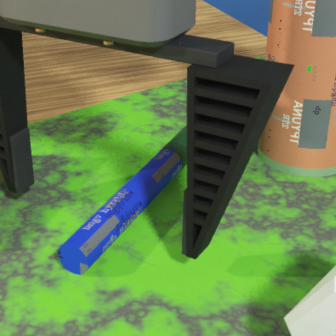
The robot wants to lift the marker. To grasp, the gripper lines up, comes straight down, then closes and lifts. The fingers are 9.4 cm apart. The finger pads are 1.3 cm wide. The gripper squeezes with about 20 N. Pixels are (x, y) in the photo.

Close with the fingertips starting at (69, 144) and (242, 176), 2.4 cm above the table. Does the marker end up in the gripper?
No.
